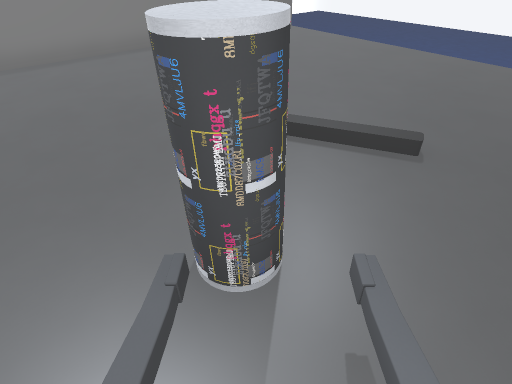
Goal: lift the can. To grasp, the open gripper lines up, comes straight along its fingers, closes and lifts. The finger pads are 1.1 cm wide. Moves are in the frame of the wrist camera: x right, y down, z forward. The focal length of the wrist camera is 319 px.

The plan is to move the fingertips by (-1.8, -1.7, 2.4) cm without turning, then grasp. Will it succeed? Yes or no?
Yes

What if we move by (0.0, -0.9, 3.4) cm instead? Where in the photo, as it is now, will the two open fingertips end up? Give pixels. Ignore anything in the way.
(200, 234) and (333, 234)

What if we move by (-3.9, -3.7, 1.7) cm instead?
(119, 184) and (265, 183)

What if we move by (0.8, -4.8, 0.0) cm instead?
(205, 160) and (369, 158)
